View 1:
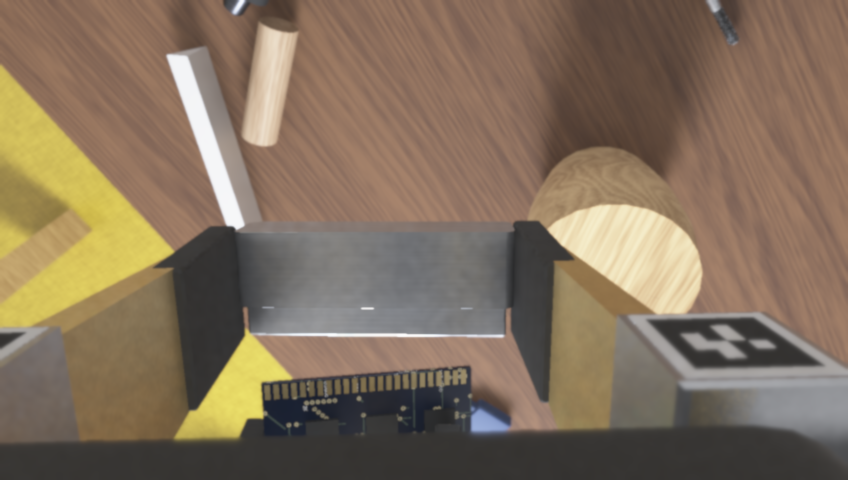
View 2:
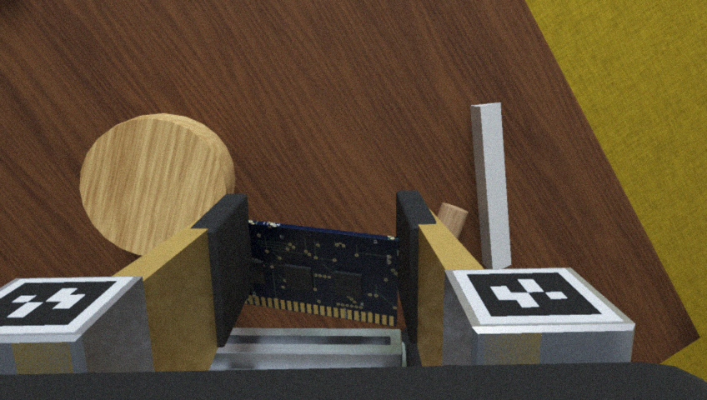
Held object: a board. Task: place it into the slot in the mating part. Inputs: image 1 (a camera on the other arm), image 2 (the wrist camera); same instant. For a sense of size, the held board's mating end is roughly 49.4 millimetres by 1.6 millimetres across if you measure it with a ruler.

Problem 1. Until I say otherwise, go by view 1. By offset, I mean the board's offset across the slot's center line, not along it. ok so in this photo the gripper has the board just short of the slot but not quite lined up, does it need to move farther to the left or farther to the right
farther to the right
